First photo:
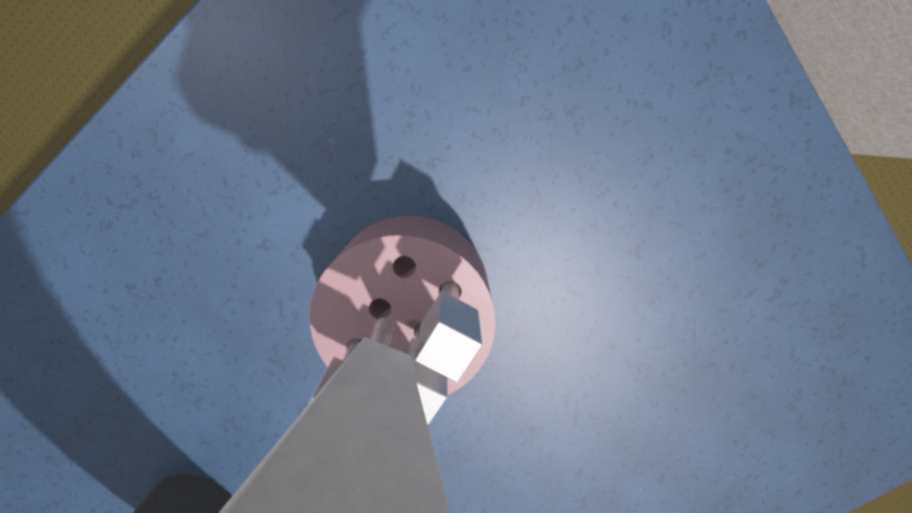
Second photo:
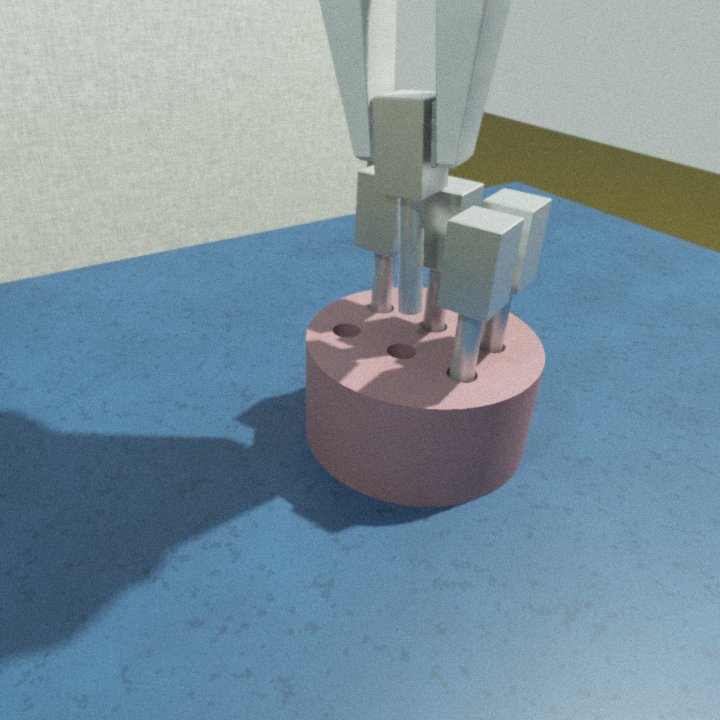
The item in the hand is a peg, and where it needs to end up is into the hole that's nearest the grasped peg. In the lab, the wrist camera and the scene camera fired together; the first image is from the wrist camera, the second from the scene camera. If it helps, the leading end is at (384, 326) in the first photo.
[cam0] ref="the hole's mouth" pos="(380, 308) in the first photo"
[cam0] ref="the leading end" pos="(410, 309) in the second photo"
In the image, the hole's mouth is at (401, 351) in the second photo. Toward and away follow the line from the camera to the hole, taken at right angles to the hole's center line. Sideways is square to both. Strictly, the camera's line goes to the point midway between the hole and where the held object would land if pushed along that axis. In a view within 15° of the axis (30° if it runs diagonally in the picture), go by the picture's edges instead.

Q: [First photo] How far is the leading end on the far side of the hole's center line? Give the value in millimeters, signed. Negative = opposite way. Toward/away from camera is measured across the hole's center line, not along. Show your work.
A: The first photo: leading end at (384, 326), hole at (380, 308)
The second photo: leading end at (410, 309), hole at (401, 351)
Let g be the gap along the axis, d the offset away from the first photo's camera, and s the offset to the right in the first photo
s ≈ 5.2 mm
In the first photo it looks 7.1 mm out along the axis: 0.44 g + 0.9 d - 0.02 s = 7.1
In the second photo it looks 16.2 mm out along the axis: 0.86 g - 0.17 d + 0.49 s = 16.2
Solving: g = 15.9 mm, d = 0.2 mm
Final answer: 0.2

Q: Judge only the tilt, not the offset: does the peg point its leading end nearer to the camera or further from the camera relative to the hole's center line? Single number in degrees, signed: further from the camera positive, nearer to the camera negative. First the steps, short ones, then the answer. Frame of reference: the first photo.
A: Leading end at (384, 326)
10 mm back along its center line: (381, 335)
If it were straight, that would be at (381, 336)
The difference has a component of 1.7 px nearer to the camera
At about 1.96 px/mm, that's 1.7 / 1.96 = 0.9 mm
Its back end leans asin(0.9 / 10) = 5° that way, so its leading end points further from the camera
Final answer: 5
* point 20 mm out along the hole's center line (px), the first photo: (372, 326)
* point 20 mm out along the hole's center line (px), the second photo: (405, 305)
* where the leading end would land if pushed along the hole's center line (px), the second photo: (406, 345)
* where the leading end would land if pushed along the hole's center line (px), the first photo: (389, 312)

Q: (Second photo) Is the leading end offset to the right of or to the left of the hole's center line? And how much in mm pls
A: right, 1.8 mm
